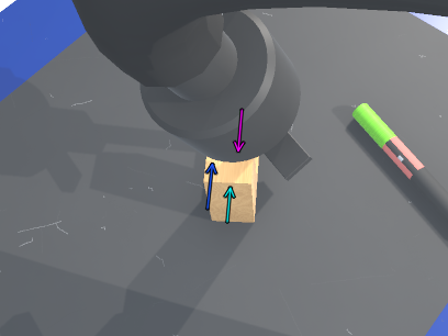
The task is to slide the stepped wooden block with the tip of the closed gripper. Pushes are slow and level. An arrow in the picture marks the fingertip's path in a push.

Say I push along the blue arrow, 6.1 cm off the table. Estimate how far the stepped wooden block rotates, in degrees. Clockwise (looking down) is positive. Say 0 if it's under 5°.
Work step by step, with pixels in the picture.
The push goes from (207, 208) to (212, 164).
In the picture, it goes mostly up.
The center of mass is at (233, 177). Projected to the push's height, it's at (231, 157).
The push's line passes left of the center of mass.
Pushing up, left of the center of mass, turns it clockwise.
Answer: 28
